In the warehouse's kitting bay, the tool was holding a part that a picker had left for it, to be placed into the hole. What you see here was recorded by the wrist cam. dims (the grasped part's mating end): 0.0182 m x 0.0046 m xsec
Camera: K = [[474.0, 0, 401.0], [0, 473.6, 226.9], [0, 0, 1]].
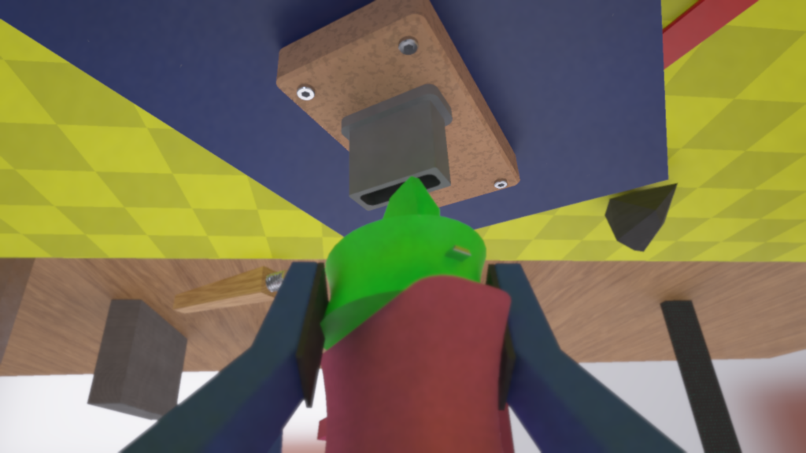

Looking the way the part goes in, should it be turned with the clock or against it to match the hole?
With it

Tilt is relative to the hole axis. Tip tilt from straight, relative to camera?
9° away from the camera.

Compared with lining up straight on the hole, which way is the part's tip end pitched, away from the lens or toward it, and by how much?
Away from the lens, 9°

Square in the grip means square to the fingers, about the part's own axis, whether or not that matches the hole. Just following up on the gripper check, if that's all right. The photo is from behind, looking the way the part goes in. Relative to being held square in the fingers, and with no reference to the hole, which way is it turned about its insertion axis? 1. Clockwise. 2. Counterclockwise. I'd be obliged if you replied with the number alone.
1

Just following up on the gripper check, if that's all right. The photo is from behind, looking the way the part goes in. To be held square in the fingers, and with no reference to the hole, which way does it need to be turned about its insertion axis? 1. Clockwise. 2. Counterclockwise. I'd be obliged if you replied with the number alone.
2

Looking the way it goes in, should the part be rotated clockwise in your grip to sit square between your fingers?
No

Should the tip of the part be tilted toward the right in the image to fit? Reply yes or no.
no

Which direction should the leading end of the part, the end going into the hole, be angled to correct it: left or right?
left

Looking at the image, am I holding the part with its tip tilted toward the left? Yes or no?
No

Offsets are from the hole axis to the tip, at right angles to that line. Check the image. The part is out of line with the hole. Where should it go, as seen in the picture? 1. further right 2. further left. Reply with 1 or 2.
2

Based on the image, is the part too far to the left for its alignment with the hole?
No

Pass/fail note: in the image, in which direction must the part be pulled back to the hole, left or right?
Left

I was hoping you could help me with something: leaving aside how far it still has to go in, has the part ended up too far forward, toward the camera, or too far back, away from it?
forward

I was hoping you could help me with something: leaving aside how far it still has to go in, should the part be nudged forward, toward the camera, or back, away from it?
back

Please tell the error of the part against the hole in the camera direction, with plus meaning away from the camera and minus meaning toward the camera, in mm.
-14 mm
